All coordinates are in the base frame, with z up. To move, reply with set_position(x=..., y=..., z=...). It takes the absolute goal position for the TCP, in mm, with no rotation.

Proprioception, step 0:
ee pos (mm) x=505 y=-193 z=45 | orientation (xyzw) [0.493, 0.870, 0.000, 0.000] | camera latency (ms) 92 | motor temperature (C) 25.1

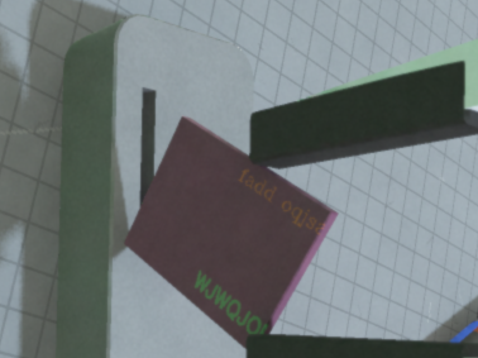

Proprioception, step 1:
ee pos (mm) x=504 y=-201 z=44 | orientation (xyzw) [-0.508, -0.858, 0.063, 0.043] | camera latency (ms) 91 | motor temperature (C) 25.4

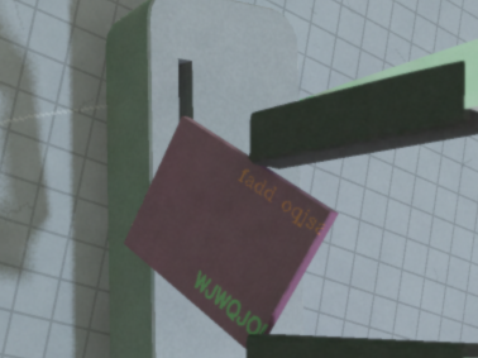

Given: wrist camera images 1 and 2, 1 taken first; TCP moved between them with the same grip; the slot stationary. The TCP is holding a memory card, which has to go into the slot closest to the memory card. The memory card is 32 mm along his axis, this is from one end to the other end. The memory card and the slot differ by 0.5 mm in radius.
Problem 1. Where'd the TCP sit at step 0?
x=505 y=-193 z=45
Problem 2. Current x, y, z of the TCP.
x=504 y=-201 z=44
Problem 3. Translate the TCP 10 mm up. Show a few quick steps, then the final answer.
Now at x=504 y=-201 z=44
Move by x=0 y=0 z=10
x: 504 + 0 = 504
y: -201 + 0 = -201
z: 44 + 10 = 54
=> set_position(x=504, y=-201, z=54)
